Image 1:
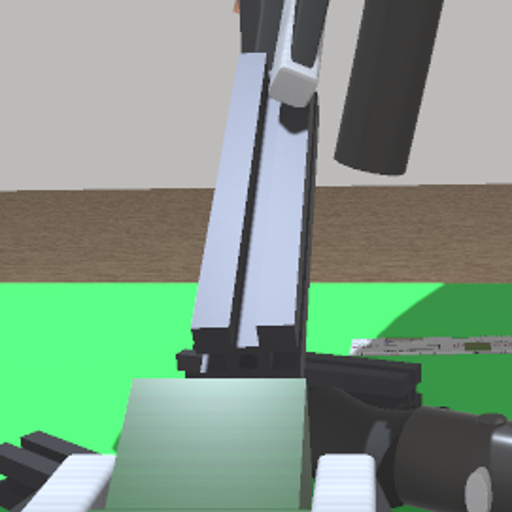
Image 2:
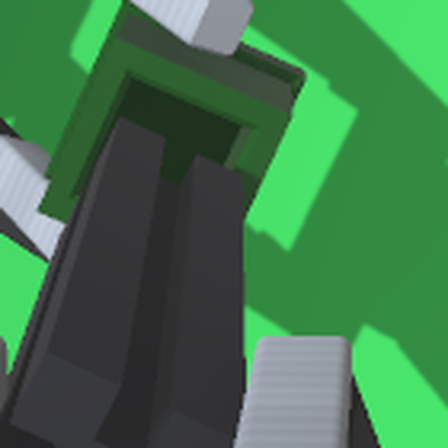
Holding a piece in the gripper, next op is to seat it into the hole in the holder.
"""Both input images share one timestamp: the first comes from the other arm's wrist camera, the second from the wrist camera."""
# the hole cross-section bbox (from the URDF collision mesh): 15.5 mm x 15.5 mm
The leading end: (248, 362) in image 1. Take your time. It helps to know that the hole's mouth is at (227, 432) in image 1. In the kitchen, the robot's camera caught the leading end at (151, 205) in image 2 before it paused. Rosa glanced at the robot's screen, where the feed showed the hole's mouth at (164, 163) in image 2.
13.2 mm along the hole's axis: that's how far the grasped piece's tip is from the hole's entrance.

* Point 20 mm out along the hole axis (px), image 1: (239, 328)
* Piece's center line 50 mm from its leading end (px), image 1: (271, 164)
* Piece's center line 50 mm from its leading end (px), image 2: (123, 355)
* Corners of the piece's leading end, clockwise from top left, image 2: (120, 116), (242, 175), (181, 292), (59, 235)
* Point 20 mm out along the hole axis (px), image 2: (153, 204)
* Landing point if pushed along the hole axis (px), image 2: (158, 178)
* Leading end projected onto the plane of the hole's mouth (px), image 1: (240, 432)
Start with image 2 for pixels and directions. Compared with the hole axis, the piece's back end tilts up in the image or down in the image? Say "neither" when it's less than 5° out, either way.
neither
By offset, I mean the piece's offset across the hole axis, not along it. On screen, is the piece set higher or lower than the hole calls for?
lower
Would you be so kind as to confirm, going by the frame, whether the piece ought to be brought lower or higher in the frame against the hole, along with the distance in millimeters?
Higher, 2 mm
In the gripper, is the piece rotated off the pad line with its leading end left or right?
Left
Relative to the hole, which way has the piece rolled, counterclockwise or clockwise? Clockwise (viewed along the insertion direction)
Clockwise
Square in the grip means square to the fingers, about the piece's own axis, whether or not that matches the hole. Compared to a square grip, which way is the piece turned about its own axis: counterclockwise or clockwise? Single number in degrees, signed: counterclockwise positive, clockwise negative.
-27
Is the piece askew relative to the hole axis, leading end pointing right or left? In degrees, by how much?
Left, 1°
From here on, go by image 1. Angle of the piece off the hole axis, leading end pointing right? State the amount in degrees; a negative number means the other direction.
0
